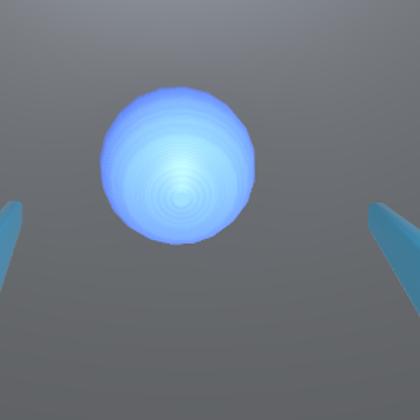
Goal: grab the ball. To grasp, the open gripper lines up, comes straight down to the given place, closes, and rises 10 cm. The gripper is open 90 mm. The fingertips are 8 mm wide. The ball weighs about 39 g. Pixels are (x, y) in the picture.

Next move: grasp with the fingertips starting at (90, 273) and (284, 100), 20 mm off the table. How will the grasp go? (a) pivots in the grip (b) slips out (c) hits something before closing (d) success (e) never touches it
d
